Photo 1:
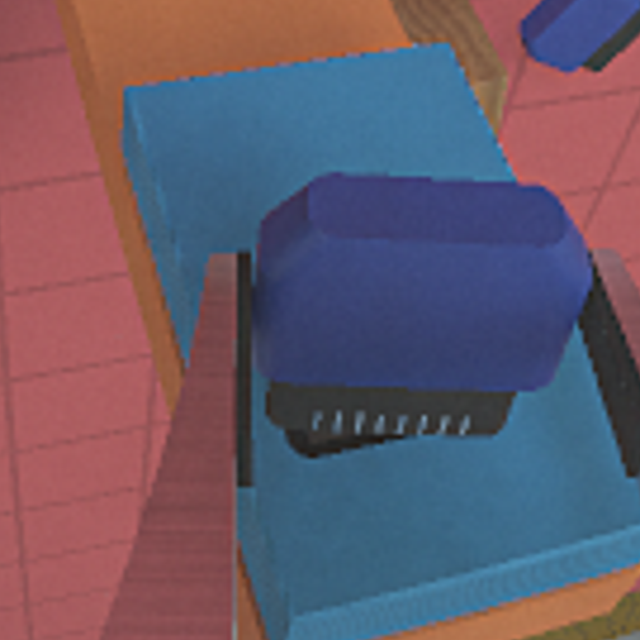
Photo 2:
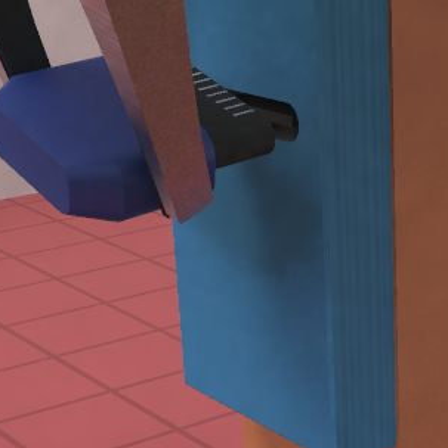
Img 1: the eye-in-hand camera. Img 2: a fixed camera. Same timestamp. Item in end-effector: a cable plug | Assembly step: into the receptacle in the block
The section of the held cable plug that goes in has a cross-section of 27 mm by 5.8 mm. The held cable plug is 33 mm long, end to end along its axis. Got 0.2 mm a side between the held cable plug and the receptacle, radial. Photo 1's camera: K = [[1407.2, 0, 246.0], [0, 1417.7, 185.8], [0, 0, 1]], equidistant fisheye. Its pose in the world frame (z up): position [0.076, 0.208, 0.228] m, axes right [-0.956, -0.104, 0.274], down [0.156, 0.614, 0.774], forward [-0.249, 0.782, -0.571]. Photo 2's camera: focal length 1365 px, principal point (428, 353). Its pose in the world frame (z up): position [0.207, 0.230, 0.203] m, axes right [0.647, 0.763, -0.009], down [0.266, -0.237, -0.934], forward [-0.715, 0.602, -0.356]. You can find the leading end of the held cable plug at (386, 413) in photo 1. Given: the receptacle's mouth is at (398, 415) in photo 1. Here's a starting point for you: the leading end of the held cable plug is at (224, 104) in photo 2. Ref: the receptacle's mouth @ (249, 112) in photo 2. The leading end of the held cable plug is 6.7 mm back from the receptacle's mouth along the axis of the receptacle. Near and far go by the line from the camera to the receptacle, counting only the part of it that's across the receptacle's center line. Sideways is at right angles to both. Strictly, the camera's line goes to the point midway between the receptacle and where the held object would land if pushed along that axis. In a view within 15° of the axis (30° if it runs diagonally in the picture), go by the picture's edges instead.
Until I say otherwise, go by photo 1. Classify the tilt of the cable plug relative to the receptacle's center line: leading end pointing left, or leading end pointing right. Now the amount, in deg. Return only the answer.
4° right
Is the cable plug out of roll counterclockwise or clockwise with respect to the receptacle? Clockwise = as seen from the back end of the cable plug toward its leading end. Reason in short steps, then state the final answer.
Across its leading end, its midline runs from (266, 408) to (503, 416)
Matched to the receptacle, that would run from (271, 438) to (495, 388)
So it's rolled about 17° clockwise
Answer: clockwise
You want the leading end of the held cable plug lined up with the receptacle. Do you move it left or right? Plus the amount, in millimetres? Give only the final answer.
1.3 mm right
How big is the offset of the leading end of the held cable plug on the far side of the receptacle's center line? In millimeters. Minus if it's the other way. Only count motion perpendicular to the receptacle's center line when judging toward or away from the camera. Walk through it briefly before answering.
Photo 1: leading end at (386, 413), receptacle at (398, 415)
Photo 2: leading end at (224, 104), receptacle at (249, 112)
Let g be the gap along the axis, d the offset away from photo 1's camera, and s the offset to the right in photo 1
s ≈ -1.3 mm
In photo 1 it looks -0.3 mm out along the axis: 0.52 g + 0.86 d + 0.01 s = -0.3
In photo 2 it looks 3.4 mm out along the axis: 0.85 g + 0.41 d + 0.34 s = 3.4
Solving: g = 6.6 mm, d = -4.3 mm
Answer: -4.3
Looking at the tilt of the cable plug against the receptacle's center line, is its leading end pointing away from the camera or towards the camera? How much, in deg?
4° towards
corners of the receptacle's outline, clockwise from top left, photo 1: (279, 415), (493, 369), (511, 413), (295, 462)
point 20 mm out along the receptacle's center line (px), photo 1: (434, 322)
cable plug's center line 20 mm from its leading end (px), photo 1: (415, 299)
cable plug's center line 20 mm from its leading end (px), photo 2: (109, 135)
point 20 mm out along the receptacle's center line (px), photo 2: (137, 130)
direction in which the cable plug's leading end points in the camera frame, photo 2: [0.75, -0.33, 0.57]
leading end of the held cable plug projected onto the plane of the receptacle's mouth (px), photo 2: (261, 99)
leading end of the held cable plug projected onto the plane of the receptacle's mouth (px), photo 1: (375, 441)
